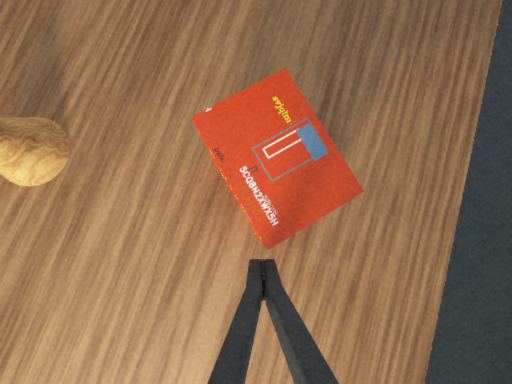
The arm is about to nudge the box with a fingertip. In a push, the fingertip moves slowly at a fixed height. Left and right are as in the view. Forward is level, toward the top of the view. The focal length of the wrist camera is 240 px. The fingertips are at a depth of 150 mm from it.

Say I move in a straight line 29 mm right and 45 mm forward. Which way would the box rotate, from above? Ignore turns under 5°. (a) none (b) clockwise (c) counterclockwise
c

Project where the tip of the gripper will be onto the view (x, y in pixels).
(305, 198)

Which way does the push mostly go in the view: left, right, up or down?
up

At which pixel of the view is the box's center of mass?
(269, 170)
